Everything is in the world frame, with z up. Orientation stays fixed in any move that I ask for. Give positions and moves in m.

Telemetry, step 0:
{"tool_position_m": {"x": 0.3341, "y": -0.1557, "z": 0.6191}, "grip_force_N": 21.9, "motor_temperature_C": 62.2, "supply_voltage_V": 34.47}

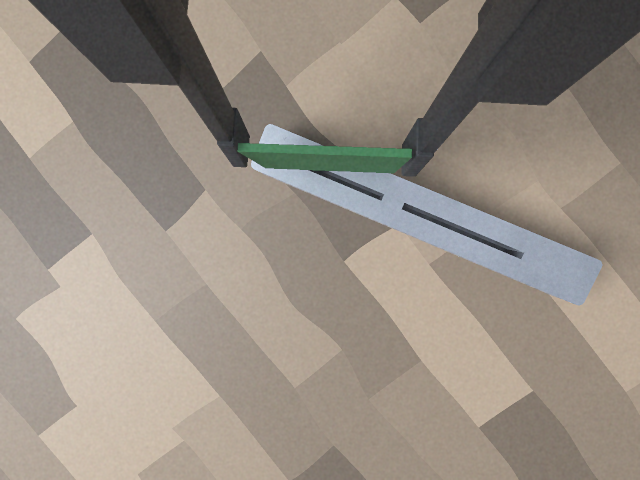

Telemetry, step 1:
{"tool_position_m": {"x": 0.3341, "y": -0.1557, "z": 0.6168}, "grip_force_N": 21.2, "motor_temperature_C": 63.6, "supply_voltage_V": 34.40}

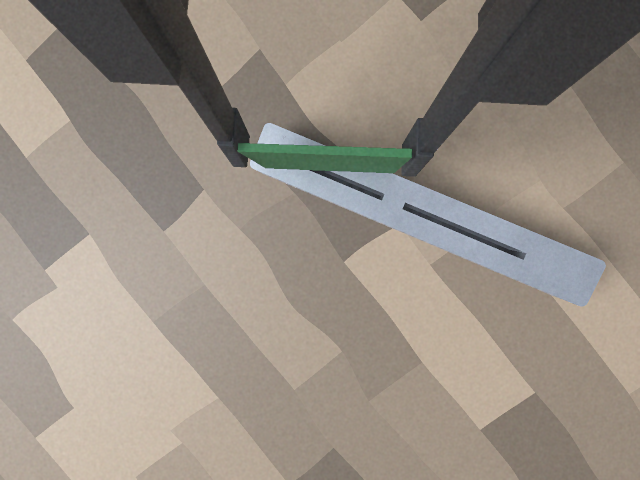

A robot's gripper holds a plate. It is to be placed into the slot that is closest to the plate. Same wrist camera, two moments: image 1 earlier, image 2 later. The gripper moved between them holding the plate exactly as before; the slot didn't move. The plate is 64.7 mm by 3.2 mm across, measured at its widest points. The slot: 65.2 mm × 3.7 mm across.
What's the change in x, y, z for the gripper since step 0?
{"x": 0.0000, "y": 0.0000, "z": -0.0023}
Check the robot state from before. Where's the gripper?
{"x": 0.3341, "y": -0.1557, "z": 0.6168}
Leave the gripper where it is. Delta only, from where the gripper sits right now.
{"x": 0.0000, "y": 0.0000, "z": 0.0000}
